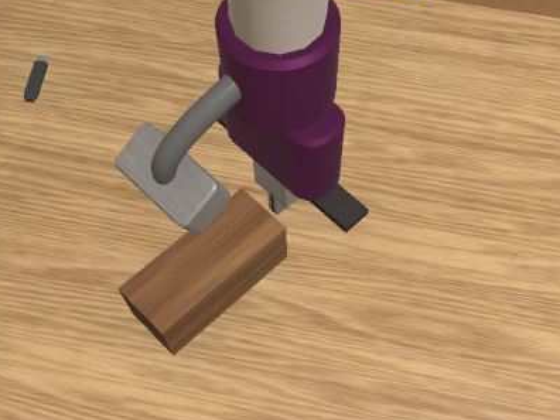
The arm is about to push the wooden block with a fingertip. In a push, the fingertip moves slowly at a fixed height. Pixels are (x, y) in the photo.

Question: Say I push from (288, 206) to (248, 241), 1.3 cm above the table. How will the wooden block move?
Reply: It slides along with almost no turn.
